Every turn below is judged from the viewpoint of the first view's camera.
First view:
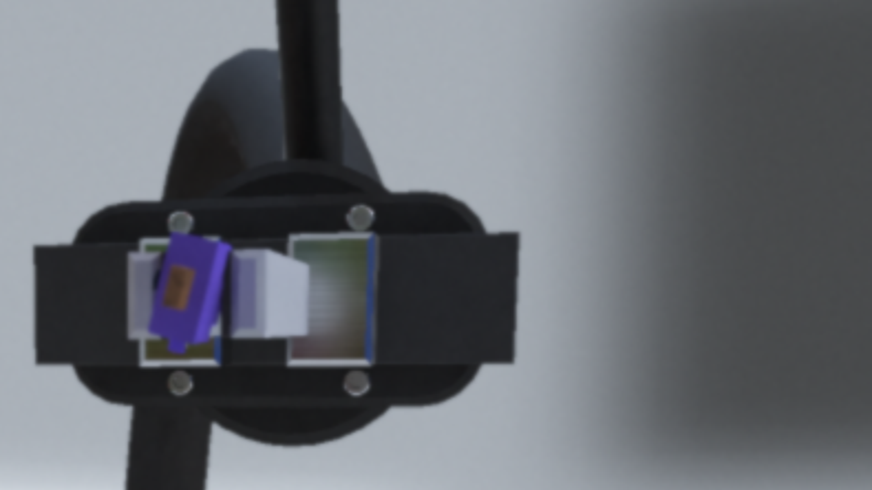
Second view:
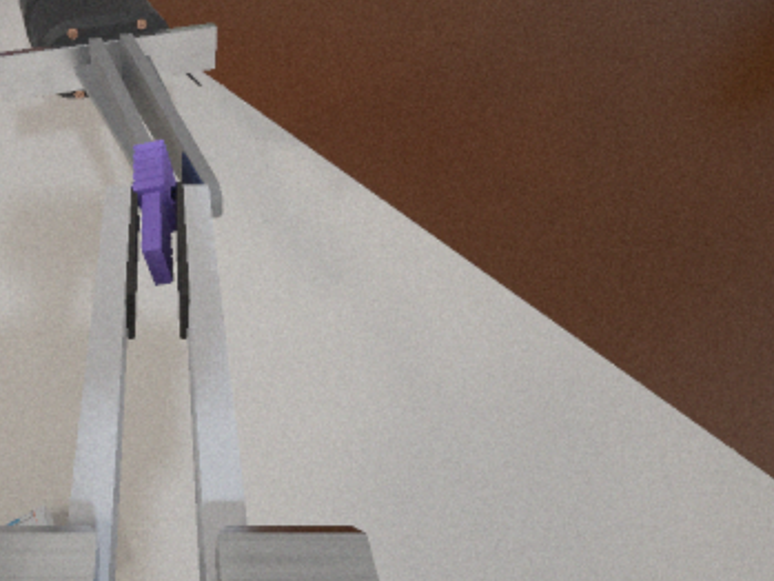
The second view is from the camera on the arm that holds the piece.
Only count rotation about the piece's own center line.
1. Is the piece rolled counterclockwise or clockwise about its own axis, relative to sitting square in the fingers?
Clockwise
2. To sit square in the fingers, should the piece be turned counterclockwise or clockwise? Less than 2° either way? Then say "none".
Counterclockwise
